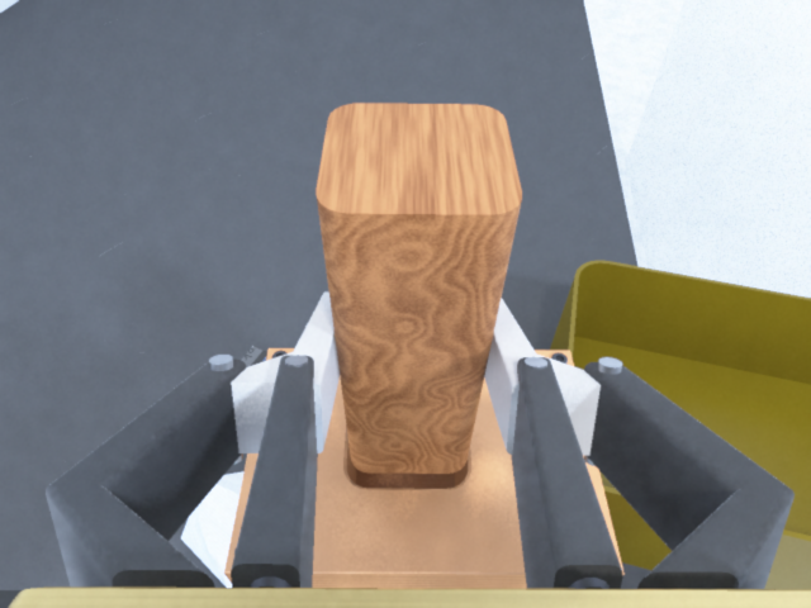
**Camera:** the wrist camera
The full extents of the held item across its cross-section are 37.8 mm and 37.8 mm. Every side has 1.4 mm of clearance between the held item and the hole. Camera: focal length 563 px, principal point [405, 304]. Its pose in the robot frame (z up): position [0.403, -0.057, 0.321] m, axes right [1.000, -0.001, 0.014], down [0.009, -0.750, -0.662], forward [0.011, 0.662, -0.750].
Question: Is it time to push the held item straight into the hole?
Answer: Yes. It's lined up and straight, so guide it straight in.
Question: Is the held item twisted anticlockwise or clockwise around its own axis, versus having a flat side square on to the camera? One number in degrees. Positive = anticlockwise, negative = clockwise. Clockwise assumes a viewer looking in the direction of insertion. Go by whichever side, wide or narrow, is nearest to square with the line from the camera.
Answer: 2
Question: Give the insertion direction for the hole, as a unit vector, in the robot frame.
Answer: [0.00, 0.00, -1.00]
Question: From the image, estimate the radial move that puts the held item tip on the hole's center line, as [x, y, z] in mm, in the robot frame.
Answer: [-0.4, 0.0, 0.0]
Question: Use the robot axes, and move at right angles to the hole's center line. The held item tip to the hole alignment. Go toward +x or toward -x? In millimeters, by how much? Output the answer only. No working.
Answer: -x, 0.4 mm
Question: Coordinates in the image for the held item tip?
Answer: [408, 420]
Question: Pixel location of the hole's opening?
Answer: [407, 430]
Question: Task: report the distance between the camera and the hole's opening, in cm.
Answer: 20.0 cm
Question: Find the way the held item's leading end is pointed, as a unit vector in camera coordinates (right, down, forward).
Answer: [-0.01, 0.66, 0.75]
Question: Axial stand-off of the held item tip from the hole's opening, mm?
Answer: 7.1 mm
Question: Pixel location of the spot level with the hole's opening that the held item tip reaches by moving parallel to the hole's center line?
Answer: [408, 430]
